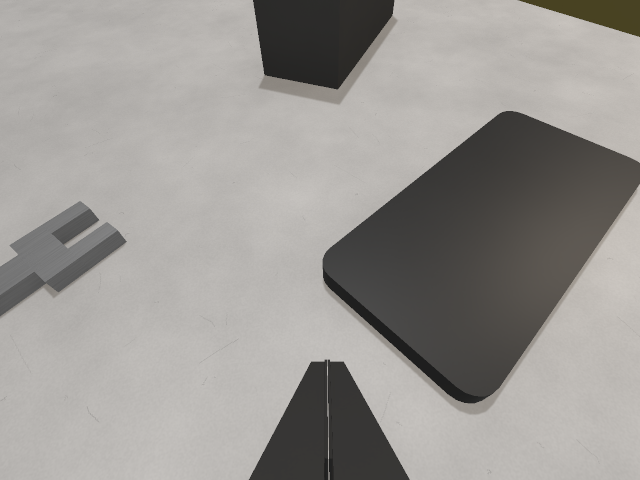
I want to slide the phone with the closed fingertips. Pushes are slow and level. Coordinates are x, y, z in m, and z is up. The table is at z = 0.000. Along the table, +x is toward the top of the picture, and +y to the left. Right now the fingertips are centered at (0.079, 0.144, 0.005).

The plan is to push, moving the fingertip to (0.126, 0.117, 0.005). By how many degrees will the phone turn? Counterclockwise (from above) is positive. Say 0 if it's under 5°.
-8

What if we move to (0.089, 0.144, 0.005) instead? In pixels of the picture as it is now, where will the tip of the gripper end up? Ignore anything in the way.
(328, 343)

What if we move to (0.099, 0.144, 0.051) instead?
(325, 235)
